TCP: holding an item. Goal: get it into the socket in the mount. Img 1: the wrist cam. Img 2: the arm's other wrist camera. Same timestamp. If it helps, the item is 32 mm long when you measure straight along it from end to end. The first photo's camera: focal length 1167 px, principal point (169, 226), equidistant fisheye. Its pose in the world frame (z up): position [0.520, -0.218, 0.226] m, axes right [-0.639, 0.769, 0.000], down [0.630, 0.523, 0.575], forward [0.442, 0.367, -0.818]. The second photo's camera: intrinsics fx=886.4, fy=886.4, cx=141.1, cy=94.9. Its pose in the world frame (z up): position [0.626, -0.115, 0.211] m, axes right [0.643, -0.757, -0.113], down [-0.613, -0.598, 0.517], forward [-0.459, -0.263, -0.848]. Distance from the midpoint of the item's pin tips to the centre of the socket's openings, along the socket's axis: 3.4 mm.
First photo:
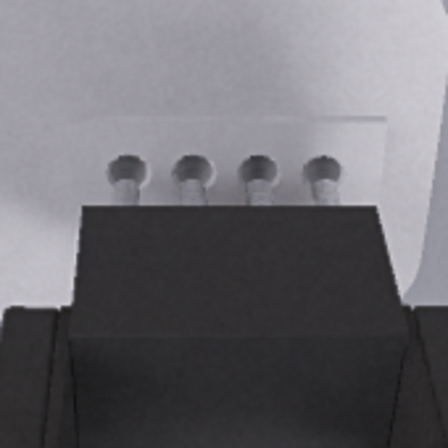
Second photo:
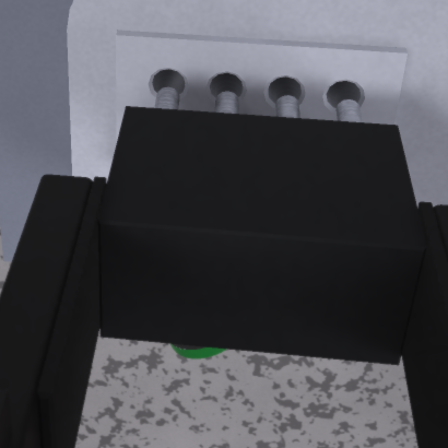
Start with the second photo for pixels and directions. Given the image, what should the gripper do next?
It's lined up and straight, so guide it straight in.
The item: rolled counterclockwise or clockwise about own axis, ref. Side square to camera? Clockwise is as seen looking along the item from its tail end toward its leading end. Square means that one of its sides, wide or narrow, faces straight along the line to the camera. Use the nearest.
clockwise
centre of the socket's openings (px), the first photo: (225, 200)
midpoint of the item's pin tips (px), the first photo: (224, 217)
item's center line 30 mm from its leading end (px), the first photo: (236, 383)
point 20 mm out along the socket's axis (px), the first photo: (232, 300)
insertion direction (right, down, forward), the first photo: [0.00, -0.57, 0.82]
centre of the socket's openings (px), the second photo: (253, 115)
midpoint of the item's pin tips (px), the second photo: (255, 128)
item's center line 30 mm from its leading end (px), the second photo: (253, 281)
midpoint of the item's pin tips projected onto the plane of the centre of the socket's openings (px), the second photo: (255, 114)
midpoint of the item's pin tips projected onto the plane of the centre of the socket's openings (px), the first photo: (223, 201)
